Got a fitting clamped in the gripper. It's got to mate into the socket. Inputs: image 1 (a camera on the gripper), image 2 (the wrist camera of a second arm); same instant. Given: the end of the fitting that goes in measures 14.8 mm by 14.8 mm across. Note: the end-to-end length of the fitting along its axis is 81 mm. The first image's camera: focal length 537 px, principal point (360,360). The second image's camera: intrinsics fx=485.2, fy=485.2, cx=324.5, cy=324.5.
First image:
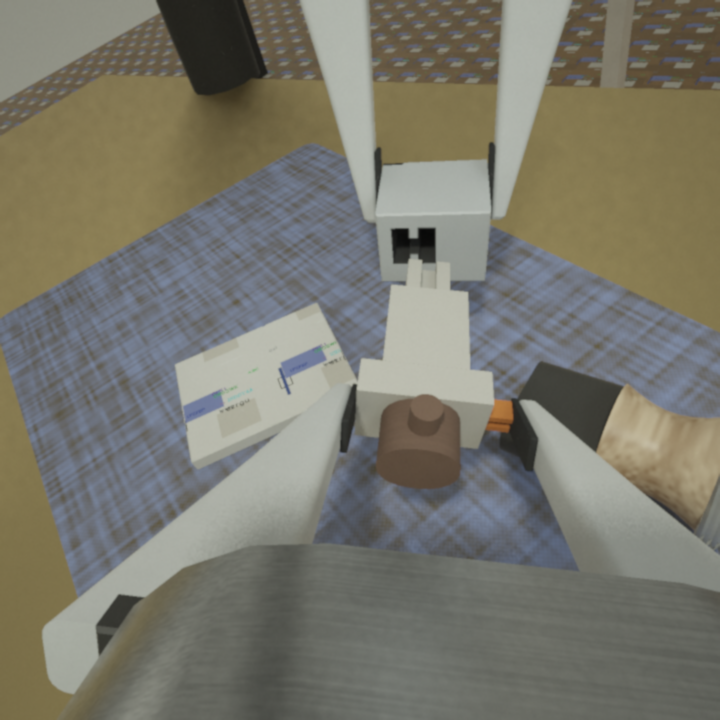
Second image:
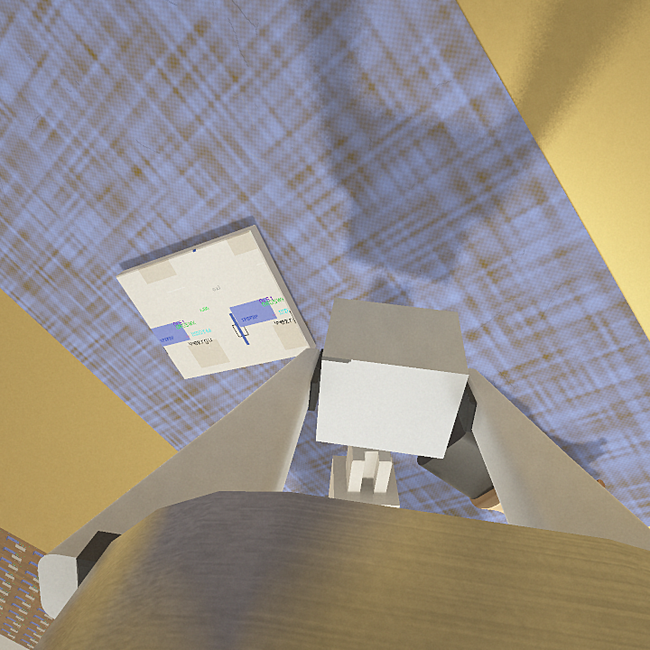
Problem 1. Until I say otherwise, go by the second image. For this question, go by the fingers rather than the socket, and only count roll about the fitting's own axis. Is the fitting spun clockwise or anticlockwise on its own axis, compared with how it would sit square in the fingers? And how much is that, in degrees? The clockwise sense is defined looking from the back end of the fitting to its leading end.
1.5° clockwise
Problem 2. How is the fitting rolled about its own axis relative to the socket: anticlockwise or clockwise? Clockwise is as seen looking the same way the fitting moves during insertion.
clockwise
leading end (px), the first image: (426,275)
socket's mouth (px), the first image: (413,246)
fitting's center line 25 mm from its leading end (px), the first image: (424,323)
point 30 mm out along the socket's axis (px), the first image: (409,298)
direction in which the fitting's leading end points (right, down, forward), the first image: [0.11, -0.75, 0.65]
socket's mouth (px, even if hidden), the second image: (360,416)
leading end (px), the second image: (370,446)
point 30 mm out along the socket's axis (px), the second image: (352,470)
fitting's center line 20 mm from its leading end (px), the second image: (364,479)
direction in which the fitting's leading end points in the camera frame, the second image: [0.06, -0.82, -0.58]
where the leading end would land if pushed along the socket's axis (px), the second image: (375,415)
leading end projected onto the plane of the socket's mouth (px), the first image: (428,248)
